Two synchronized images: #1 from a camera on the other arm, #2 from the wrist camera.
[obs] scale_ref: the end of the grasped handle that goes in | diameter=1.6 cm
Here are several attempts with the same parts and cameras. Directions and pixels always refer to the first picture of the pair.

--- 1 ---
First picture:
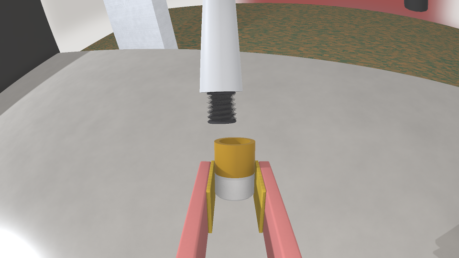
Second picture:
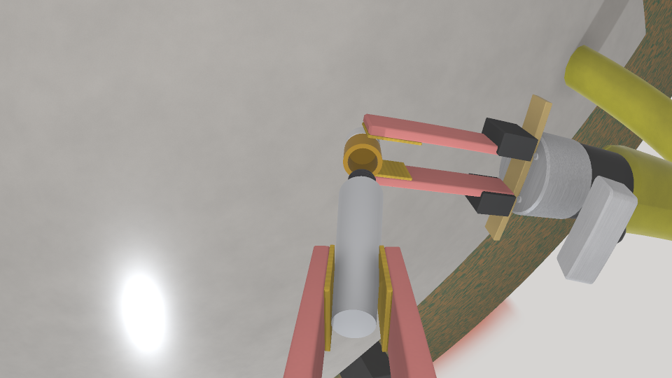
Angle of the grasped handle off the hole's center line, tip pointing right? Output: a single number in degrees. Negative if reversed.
1.5
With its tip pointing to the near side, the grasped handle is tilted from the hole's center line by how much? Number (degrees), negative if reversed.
1.3
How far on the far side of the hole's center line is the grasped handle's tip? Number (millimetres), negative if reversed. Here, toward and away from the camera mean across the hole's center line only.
-1
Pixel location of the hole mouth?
(234, 141)

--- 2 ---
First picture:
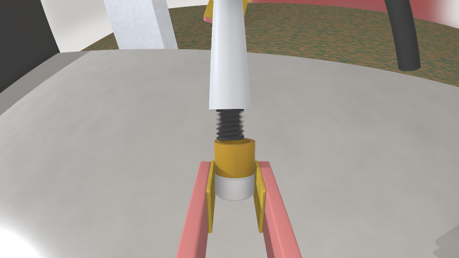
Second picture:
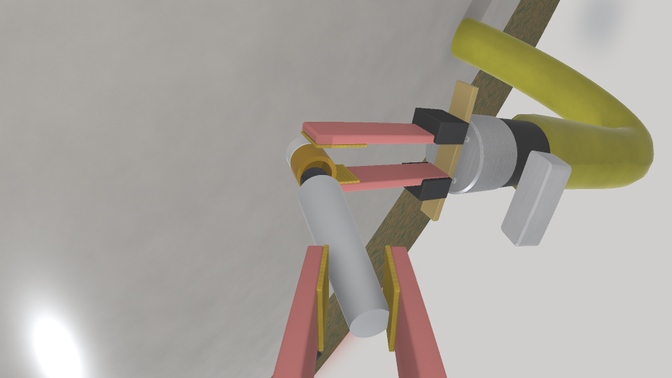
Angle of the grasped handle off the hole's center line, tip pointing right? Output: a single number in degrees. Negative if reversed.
1.0
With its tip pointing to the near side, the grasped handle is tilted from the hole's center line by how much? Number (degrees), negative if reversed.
4.8
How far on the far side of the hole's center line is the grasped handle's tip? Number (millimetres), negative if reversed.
2
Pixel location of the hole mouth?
(234, 141)
